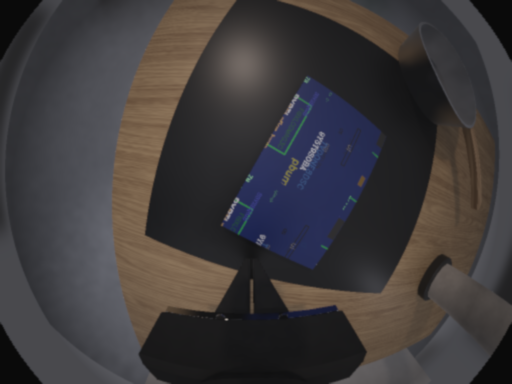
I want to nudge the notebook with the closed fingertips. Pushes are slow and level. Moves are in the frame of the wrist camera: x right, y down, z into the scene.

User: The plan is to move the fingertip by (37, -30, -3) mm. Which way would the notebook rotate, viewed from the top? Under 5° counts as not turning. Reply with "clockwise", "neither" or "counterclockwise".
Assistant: counterclockwise
